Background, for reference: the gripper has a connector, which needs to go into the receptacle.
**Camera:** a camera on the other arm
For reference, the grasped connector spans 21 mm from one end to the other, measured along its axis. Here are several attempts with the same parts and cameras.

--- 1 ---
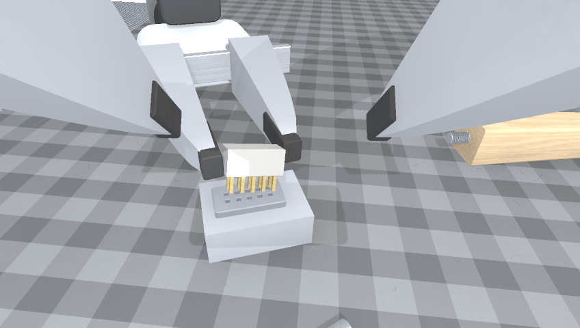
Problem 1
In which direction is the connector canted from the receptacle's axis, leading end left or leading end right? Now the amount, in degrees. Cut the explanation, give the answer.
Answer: 7 degrees left
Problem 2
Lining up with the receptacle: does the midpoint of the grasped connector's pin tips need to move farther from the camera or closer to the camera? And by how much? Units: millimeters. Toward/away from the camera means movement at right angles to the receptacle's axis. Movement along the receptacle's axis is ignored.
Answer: 3 mm farther

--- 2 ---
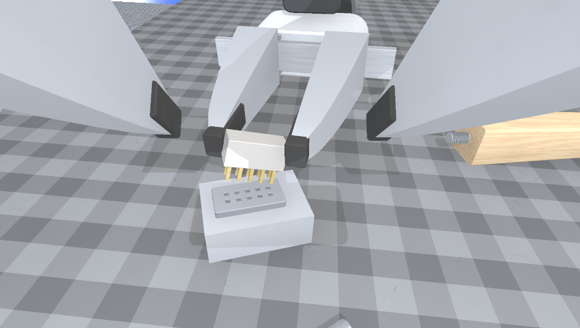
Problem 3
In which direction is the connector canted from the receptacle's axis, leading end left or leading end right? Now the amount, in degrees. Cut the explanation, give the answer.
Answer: 14 degrees left
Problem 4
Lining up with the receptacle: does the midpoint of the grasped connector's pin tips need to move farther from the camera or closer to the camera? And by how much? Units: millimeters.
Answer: 2 mm farther

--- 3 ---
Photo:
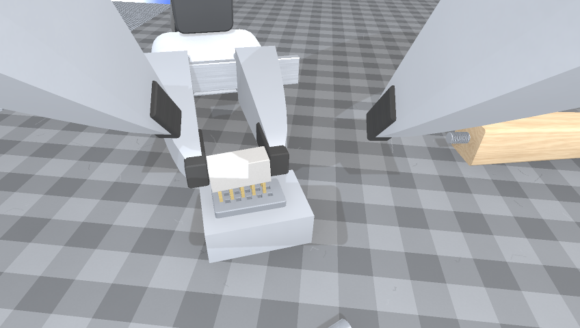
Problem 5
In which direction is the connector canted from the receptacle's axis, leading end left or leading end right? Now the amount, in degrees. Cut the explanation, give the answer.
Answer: 3 degrees right
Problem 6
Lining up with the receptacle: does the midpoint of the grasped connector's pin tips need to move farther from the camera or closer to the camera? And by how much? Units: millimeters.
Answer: 1 mm farther

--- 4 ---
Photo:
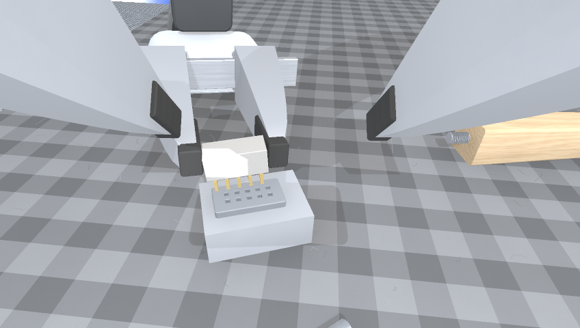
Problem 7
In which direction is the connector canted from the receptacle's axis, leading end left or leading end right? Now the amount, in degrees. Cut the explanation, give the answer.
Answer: 3 degrees right
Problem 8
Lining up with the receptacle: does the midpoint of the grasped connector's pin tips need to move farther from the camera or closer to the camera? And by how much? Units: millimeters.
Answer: 3 mm farther

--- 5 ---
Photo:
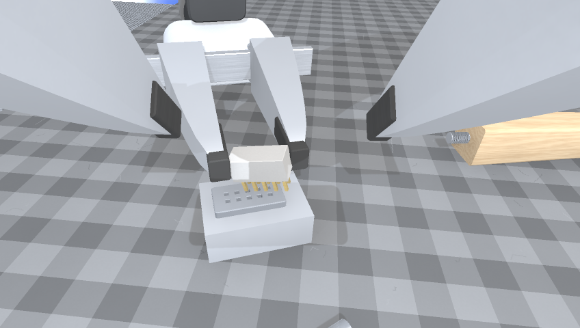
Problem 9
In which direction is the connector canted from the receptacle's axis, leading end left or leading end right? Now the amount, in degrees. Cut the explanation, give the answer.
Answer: 14 degrees right
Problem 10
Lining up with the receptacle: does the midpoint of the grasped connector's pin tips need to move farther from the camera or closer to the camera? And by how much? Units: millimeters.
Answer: 2 mm closer

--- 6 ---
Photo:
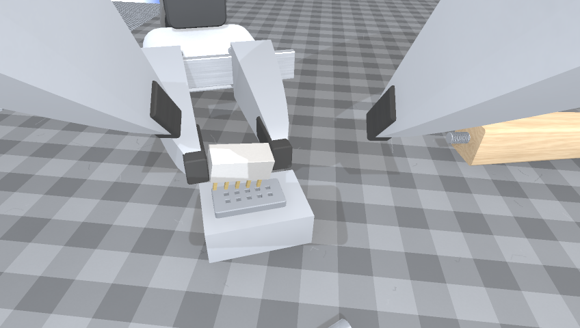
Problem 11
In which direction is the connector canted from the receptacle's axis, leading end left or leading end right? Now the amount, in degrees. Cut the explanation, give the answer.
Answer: 10 degrees left
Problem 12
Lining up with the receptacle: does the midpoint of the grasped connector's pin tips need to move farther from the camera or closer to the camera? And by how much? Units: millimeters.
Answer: 0 mm

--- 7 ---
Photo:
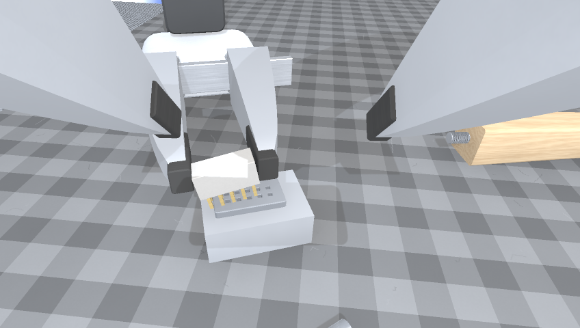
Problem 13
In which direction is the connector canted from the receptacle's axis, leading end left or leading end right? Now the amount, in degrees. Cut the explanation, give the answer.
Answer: 10 degrees right
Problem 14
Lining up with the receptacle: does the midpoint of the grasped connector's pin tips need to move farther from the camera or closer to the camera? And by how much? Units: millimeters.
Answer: 5 mm farther
